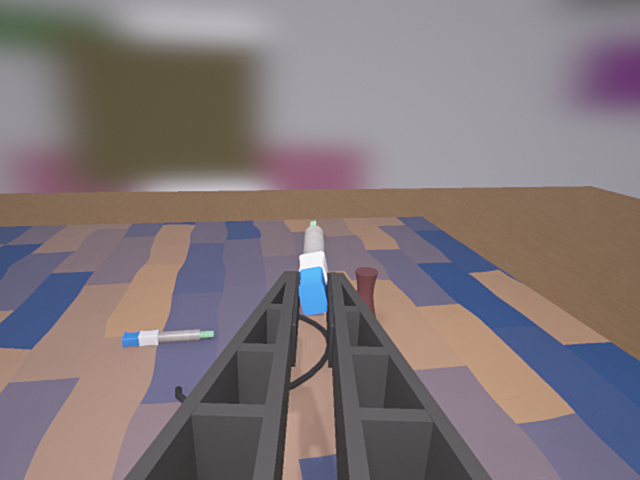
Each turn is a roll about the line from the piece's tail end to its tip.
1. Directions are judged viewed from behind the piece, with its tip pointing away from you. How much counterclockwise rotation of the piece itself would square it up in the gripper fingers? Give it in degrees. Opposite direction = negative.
-12.9

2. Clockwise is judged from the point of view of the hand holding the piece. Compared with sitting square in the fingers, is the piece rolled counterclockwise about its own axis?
yes

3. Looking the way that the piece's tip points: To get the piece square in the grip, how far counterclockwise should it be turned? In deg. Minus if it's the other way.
-12.9
